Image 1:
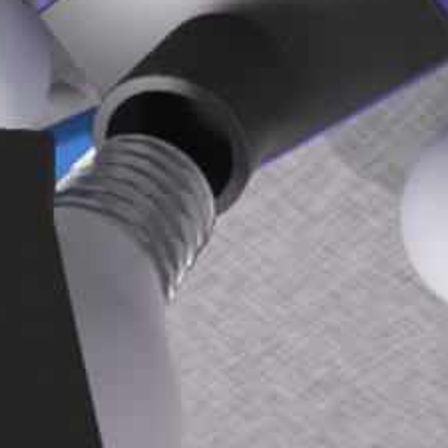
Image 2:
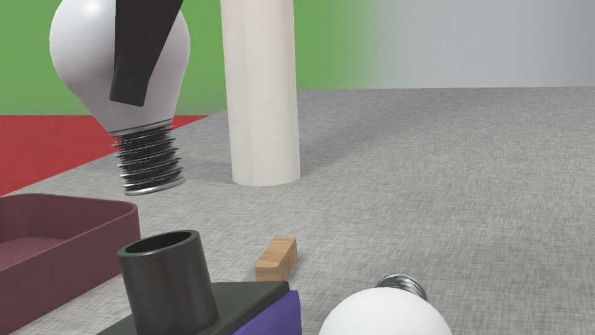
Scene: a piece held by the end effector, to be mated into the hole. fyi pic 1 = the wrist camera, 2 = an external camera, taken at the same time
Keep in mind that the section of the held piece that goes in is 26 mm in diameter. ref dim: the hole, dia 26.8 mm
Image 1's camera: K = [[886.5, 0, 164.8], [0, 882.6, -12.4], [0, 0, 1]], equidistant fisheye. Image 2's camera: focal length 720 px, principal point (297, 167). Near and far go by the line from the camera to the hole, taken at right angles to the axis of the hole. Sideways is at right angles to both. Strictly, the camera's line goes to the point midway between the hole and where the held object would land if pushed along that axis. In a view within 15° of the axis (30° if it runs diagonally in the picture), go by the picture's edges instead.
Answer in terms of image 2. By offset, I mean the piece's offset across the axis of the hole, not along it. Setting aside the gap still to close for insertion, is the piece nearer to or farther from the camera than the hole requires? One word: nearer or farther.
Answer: farther
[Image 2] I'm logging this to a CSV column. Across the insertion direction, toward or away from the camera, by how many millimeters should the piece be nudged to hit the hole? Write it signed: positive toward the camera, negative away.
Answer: 3.4
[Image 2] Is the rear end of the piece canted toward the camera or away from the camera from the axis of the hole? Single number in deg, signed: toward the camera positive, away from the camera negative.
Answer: 0
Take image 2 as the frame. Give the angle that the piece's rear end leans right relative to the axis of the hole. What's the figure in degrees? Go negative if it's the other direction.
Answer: 0
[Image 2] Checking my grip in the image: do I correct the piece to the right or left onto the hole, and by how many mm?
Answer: Left, 4.0 mm
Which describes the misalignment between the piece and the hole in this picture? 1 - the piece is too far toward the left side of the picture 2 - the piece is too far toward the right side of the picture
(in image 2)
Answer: 2
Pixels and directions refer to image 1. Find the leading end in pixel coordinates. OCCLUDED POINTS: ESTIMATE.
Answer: (147, 196)
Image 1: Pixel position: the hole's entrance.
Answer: (167, 152)
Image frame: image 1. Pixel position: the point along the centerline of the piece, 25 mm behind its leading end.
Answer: (84, 278)
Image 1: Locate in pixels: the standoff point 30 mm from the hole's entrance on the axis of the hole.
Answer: (102, 233)
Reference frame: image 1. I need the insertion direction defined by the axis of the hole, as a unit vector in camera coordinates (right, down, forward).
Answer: [0.36, -0.30, 0.88]
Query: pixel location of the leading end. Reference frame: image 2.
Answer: (155, 188)
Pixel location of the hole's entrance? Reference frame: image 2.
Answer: (158, 242)
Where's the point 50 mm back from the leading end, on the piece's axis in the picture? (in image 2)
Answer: (126, 64)
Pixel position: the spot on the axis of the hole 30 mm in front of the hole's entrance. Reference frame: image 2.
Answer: (140, 168)
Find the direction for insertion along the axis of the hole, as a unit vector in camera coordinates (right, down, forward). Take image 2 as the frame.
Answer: [0.20, 0.97, 0.14]
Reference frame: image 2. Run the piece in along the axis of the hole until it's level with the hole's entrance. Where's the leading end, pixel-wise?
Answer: (167, 238)
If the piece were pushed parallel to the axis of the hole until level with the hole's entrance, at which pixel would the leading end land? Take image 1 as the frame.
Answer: (189, 142)
